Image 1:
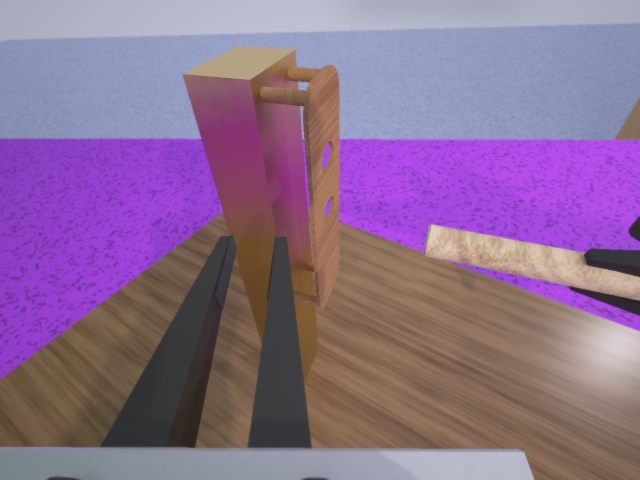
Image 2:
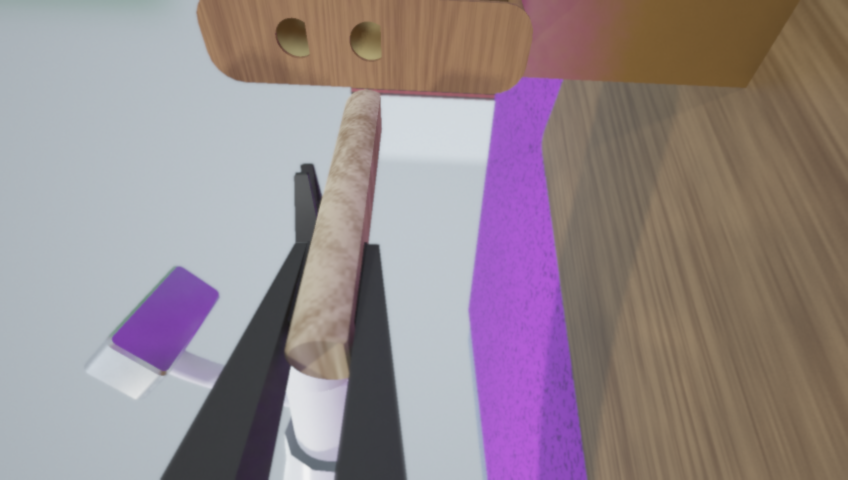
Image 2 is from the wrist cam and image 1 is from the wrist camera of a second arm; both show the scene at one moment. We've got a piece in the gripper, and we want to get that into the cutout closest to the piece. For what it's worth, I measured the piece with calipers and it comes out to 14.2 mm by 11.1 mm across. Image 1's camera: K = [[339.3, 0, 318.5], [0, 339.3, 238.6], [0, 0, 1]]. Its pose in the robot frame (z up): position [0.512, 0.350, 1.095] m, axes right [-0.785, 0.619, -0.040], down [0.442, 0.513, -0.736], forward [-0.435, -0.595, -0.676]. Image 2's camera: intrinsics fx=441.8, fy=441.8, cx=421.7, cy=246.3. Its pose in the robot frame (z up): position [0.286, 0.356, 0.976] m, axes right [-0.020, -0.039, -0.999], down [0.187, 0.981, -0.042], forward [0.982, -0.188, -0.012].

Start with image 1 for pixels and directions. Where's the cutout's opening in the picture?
[329, 211]
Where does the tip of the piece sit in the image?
[426, 240]
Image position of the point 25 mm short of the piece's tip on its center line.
[487, 252]
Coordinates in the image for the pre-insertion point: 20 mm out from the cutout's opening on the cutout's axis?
[371, 219]
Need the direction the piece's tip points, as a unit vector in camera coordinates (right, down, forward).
[-0.95, -0.20, 0.24]
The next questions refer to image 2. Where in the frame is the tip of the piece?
[368, 110]
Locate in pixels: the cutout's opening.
[369, 42]
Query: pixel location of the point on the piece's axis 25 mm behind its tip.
[360, 158]
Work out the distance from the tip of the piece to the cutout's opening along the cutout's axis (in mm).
45.2
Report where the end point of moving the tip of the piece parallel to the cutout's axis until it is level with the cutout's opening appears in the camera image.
[381, 46]
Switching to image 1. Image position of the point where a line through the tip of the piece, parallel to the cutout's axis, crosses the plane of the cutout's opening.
[328, 220]
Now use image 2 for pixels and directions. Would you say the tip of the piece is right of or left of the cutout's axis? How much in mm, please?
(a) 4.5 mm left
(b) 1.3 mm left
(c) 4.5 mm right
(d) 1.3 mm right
c
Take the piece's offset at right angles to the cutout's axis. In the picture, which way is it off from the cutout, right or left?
right
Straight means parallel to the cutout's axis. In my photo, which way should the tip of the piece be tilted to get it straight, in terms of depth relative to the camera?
Toward the camera
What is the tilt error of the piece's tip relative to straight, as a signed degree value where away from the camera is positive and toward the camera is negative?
+2°
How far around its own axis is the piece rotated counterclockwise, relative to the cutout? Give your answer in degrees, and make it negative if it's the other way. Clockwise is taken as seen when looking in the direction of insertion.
+1
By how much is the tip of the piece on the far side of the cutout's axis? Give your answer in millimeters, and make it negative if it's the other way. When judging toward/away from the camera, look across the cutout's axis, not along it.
+0.2
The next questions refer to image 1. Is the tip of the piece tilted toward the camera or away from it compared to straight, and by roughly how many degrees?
Toward the camera, 2°
